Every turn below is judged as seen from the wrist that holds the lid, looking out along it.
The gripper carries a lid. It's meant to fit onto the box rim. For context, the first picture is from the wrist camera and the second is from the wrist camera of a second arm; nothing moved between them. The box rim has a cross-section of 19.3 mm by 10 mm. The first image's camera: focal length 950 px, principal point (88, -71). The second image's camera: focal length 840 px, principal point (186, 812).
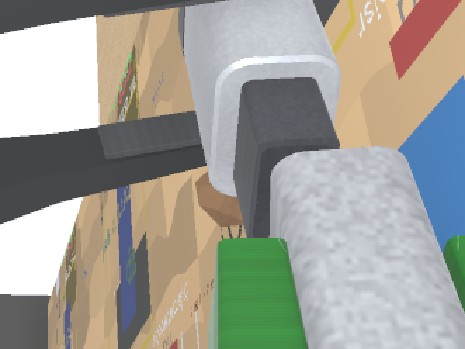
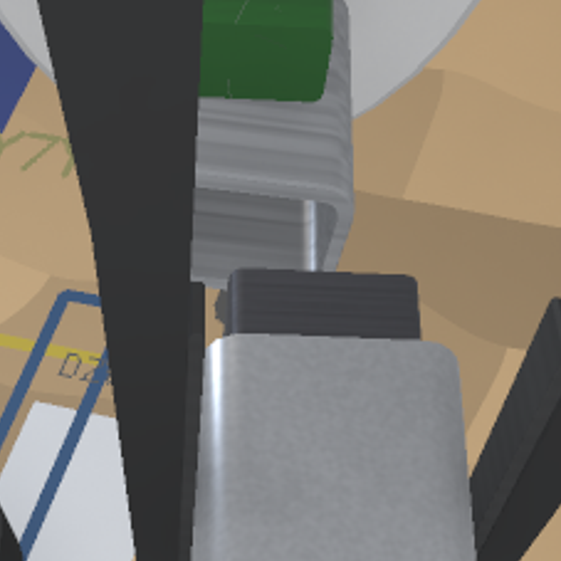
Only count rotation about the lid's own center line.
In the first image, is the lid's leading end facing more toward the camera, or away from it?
away

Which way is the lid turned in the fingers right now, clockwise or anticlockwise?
anticlockwise

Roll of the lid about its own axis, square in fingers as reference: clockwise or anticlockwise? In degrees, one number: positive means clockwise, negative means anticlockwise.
-5

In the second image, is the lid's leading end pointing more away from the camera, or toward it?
toward
